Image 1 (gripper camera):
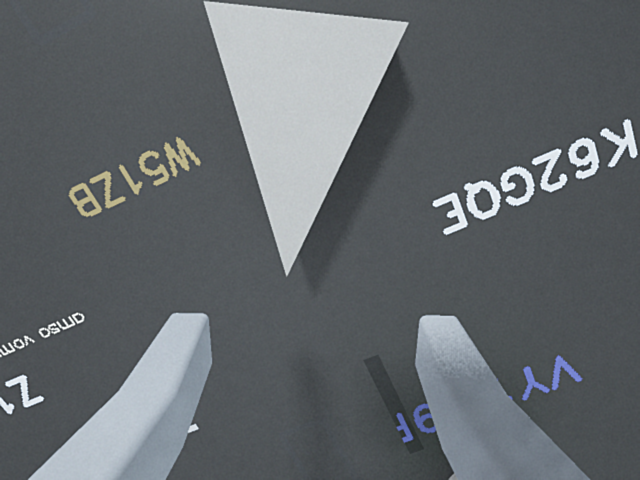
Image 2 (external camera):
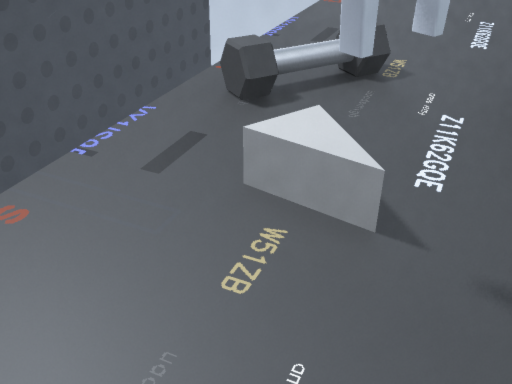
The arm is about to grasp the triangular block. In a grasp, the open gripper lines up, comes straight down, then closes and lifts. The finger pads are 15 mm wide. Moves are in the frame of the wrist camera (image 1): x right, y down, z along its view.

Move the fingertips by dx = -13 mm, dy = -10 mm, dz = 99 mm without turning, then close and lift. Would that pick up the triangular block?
No.

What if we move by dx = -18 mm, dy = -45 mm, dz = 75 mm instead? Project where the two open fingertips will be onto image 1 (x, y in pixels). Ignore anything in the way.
(208, 190) and (335, 192)

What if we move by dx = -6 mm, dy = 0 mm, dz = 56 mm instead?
(229, 307) and (369, 308)

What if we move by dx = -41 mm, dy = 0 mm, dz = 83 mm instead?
(157, 299) and (279, 300)

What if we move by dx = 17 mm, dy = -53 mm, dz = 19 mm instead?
(284, 143) and (462, 145)

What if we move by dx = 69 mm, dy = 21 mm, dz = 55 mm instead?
(436, 366) and (576, 367)

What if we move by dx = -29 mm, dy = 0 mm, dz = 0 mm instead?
(92, 341) and (300, 342)
